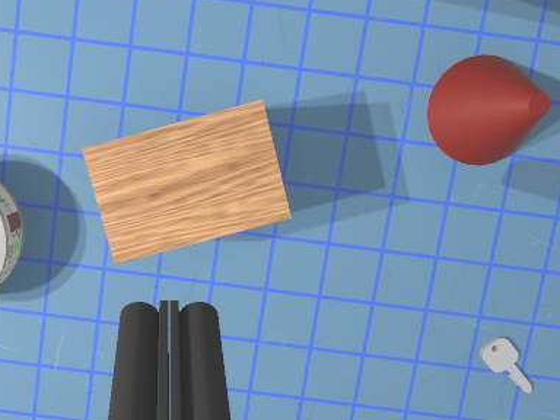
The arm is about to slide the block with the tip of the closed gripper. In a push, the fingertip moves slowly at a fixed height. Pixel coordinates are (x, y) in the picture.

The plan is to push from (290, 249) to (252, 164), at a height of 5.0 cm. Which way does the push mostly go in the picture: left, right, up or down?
up

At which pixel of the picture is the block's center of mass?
(185, 179)

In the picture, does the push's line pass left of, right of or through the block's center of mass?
Right of it

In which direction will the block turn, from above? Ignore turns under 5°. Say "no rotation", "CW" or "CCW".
CCW
